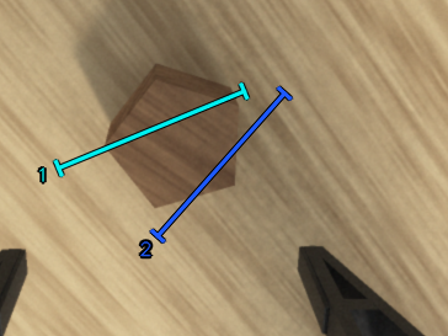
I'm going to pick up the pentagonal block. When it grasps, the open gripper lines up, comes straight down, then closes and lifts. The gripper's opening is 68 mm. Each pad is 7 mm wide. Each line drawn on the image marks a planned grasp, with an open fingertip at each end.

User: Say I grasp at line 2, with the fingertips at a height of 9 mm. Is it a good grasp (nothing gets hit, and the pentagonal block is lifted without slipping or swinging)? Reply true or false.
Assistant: false
